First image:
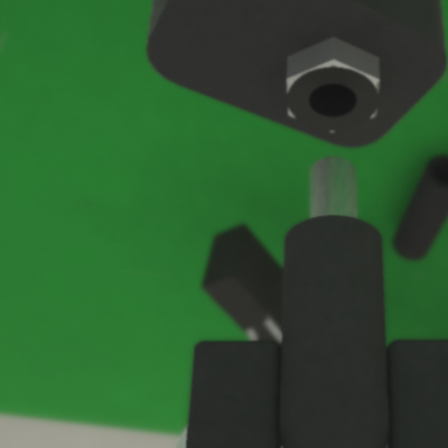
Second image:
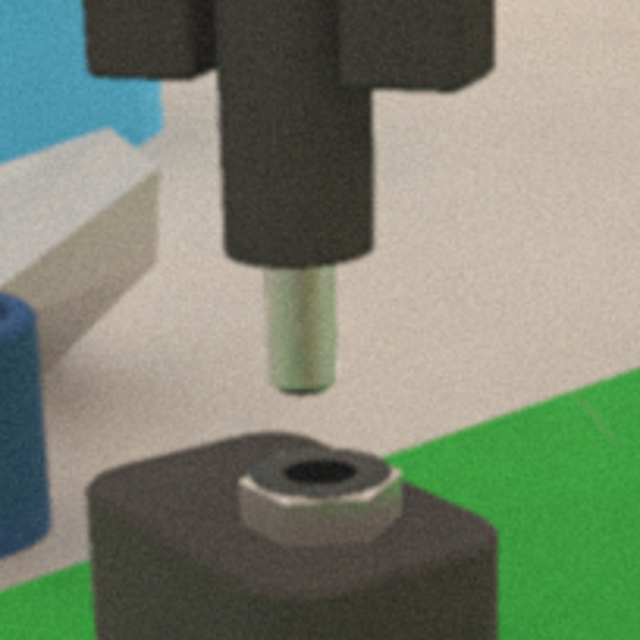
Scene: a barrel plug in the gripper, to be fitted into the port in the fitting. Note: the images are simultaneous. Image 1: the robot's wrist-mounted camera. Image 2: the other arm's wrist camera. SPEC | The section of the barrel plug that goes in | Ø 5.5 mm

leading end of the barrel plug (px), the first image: (333, 166)
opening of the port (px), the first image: (332, 100)
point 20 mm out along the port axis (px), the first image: (333, 237)
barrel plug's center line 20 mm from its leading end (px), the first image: (333, 311)
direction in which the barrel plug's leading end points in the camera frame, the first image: [0.00, -0.89, 0.45]
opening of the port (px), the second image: (320, 472)
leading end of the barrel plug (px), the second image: (302, 388)
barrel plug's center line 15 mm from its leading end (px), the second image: (297, 196)
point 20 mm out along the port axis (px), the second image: (314, 225)
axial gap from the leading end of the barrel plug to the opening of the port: 7.9 mm
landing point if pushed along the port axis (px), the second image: (305, 484)
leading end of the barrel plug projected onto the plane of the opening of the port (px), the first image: (332, 115)
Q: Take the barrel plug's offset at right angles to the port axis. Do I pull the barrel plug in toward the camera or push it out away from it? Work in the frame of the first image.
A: Pull it in toward the camera, 2.8 mm.
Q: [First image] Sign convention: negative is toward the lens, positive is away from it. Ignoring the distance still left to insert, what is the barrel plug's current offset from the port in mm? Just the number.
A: 2.8
